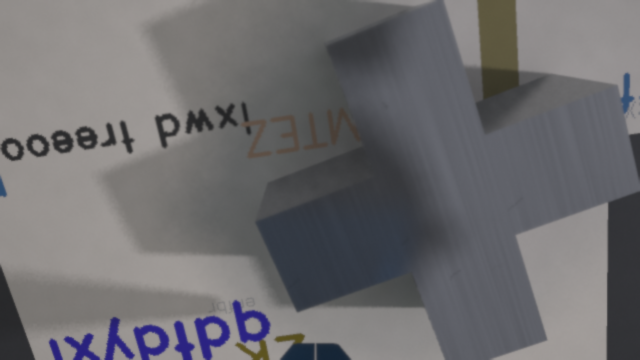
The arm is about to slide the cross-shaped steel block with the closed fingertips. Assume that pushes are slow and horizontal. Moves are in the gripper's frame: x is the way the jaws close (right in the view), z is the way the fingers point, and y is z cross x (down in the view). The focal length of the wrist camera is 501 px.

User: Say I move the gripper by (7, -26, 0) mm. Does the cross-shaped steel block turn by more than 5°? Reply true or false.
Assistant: true

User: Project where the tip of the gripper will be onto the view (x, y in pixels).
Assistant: (348, 242)

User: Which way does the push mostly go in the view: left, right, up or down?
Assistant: up

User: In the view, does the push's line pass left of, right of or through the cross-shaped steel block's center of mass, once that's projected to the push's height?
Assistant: Left of it

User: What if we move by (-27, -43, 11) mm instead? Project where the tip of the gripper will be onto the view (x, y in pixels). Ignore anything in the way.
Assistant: (190, 148)

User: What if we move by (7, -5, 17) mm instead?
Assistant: (343, 292)
